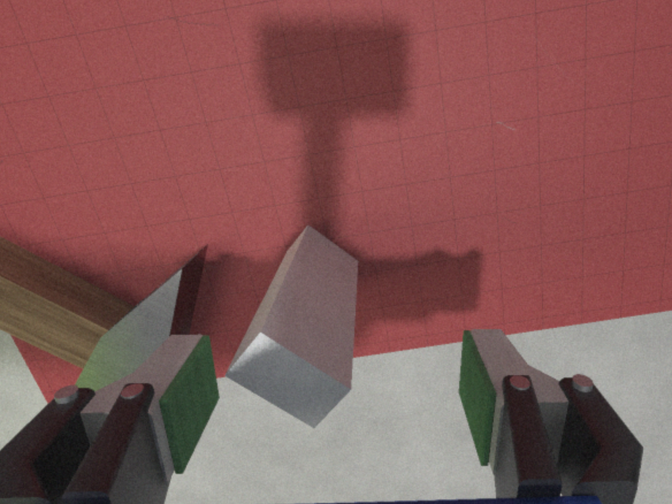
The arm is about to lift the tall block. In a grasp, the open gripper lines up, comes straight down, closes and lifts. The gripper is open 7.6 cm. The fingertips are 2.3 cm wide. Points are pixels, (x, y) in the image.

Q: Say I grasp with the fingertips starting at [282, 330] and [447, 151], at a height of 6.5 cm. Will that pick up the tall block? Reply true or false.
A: false
